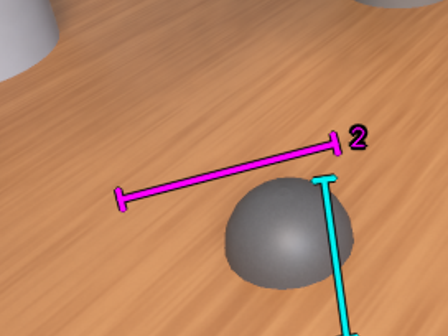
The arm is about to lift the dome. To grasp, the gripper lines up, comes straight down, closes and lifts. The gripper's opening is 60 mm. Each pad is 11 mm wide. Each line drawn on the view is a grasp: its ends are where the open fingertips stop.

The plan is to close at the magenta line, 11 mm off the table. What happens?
The fingers miss it, and close on air.
